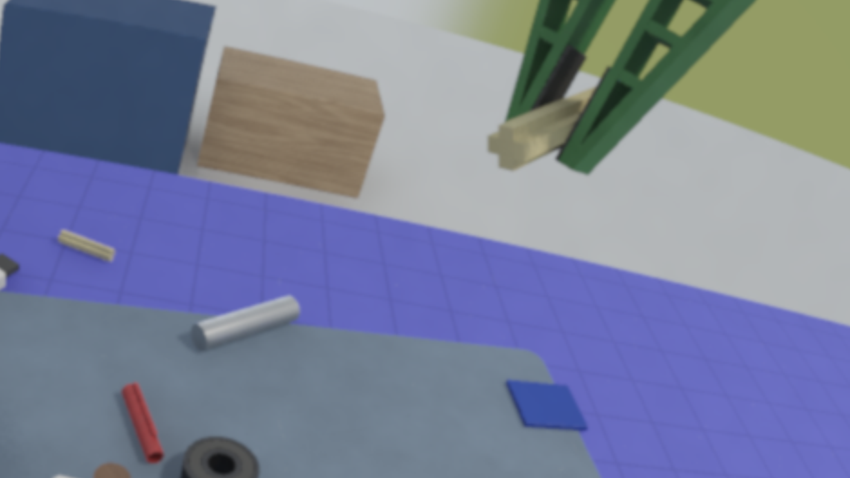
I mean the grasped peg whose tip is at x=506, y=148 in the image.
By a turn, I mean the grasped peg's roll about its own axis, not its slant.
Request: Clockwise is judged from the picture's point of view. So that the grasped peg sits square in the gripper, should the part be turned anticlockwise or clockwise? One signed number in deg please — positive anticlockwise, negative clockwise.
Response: -18.4
